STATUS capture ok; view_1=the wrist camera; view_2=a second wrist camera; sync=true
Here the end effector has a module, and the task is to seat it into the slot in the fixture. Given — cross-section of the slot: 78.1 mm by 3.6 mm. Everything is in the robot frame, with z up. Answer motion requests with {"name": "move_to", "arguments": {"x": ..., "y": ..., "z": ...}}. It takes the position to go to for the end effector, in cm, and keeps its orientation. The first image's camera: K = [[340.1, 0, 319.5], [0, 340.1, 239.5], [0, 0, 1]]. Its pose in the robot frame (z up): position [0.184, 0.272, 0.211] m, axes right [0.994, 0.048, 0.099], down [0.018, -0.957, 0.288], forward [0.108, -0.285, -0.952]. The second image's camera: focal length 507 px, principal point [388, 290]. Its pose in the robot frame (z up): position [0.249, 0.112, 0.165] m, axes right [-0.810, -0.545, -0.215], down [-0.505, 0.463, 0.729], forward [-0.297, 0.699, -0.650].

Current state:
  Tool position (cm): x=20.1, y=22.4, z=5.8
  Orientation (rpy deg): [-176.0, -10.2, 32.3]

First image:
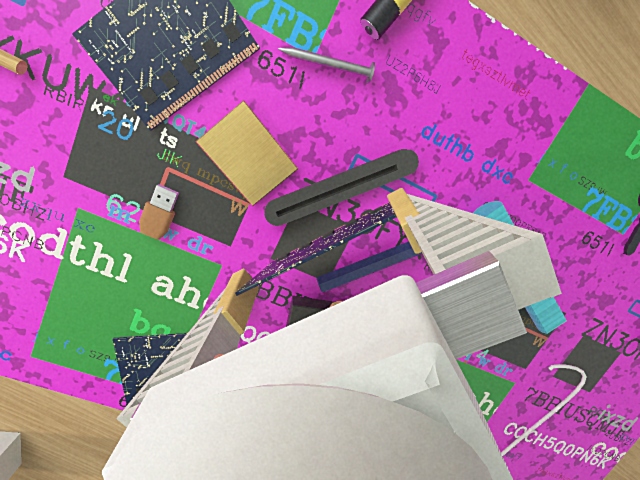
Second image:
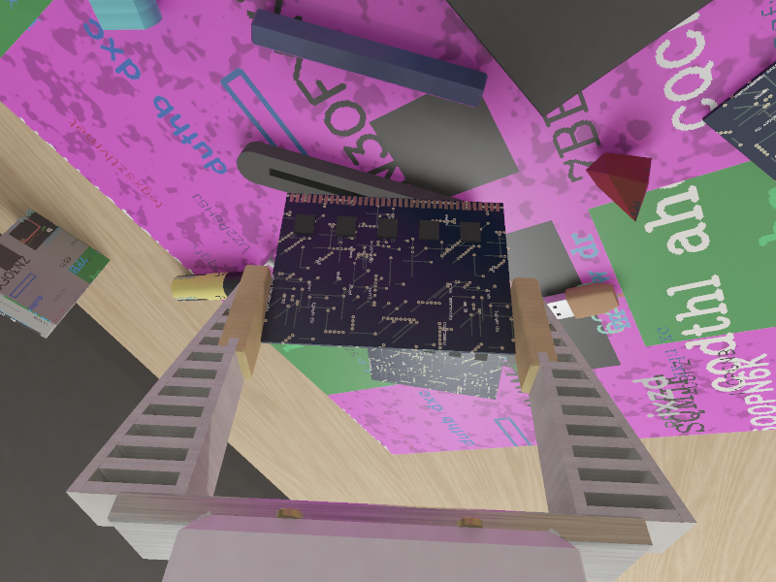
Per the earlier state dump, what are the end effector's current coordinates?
x=20.1, y=22.4, z=5.8
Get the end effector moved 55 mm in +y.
{"name": "move_to", "arguments": {"x": 20.1, "y": 27.9, "z": 5.8}}
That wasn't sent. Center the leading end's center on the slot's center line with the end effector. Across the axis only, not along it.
{"name": "move_to", "arguments": {"x": 20.6, "y": 24.6, "z": 5.8}}
